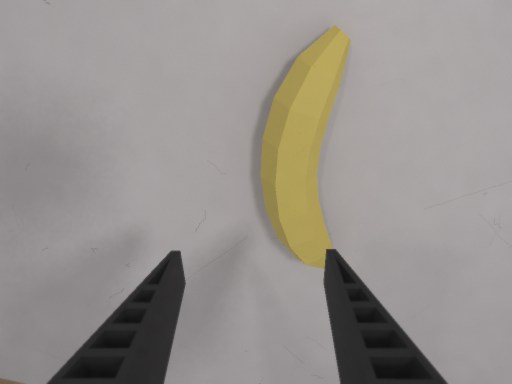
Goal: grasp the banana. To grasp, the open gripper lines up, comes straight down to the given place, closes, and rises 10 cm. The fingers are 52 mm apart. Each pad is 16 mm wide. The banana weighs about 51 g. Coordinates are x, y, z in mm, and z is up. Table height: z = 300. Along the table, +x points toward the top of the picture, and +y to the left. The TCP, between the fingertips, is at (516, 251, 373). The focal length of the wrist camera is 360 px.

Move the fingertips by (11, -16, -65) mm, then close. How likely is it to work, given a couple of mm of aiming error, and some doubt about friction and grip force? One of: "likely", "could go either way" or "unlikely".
likely

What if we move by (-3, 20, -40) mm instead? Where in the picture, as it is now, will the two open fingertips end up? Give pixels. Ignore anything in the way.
(158, 216) and (268, 215)

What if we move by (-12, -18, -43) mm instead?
(239, 227) and (347, 226)

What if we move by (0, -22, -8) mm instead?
(243, 253) and (378, 252)

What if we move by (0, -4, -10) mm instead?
(197, 250) and (330, 249)

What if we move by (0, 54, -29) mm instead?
(73, 222) and (190, 221)

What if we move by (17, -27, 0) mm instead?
(255, 230) and (407, 229)

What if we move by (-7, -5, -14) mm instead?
(203, 257) and (330, 255)

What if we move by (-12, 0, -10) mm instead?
(191, 273) and (318, 272)
